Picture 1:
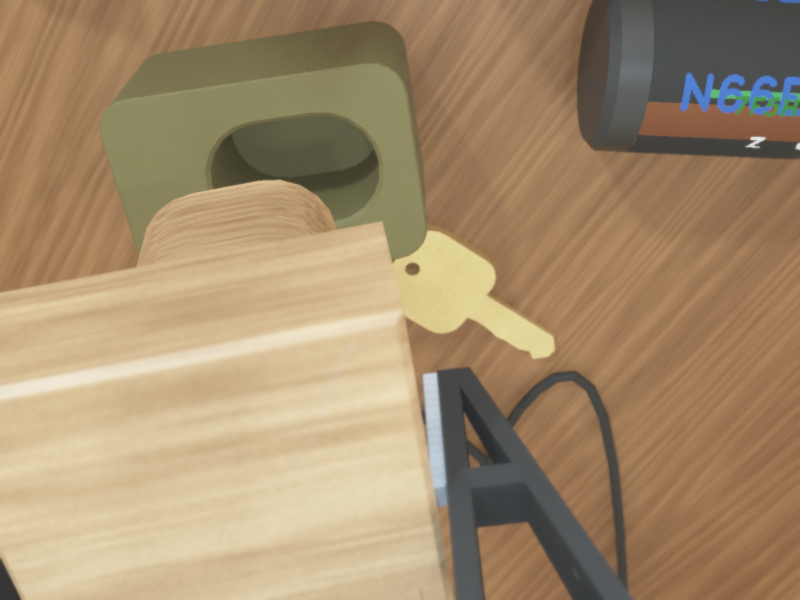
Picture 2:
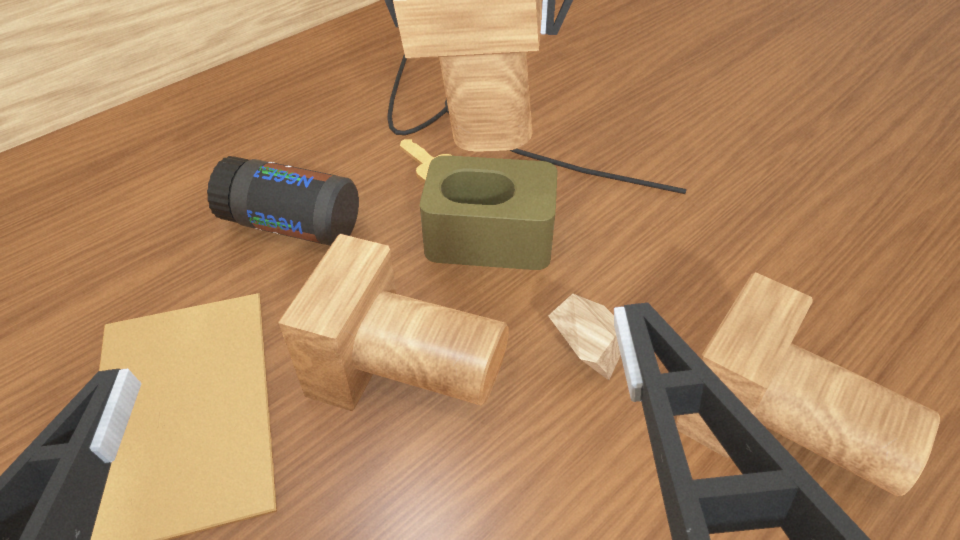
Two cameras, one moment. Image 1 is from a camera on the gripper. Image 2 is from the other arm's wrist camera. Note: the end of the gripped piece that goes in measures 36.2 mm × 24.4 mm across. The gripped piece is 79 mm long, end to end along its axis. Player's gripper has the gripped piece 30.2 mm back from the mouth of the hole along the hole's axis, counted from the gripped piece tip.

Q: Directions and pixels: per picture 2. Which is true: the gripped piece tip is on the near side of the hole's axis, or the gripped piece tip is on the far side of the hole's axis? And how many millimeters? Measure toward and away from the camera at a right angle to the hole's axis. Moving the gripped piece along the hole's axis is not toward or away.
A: near side, 1 mm

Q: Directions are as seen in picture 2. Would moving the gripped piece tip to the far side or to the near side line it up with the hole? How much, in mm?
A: far side, 1 mm

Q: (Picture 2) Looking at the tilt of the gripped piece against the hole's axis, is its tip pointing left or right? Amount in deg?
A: right, 7°

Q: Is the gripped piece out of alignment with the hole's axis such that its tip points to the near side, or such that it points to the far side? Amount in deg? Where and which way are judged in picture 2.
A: near side, 1°

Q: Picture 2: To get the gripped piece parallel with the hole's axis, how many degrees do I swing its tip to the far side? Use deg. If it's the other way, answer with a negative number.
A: 1

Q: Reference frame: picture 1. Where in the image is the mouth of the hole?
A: (294, 175)

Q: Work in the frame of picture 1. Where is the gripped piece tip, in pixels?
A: (241, 244)

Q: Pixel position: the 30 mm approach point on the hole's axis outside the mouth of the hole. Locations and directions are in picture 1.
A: (279, 238)

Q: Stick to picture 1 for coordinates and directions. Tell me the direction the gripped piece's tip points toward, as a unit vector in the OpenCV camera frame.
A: [-0.11, -0.49, 0.87]

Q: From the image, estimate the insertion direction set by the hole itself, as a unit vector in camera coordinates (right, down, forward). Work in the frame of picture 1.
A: [0.00, -0.51, 0.86]

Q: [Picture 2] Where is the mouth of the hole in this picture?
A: (477, 186)

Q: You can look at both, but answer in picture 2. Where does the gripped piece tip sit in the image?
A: (493, 136)

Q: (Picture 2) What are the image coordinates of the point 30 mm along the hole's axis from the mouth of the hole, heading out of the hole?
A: (477, 135)

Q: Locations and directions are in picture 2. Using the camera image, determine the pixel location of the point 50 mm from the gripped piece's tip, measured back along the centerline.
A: (480, 34)

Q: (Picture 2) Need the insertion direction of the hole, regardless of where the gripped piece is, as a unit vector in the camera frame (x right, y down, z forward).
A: [0.01, 0.68, 0.73]

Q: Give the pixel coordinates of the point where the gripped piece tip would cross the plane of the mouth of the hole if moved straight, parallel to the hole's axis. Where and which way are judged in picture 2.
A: (492, 187)

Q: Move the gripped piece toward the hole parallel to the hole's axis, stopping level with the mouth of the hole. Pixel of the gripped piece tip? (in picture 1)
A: (261, 180)

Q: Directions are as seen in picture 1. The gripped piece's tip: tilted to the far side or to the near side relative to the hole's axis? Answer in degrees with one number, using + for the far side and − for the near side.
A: 3
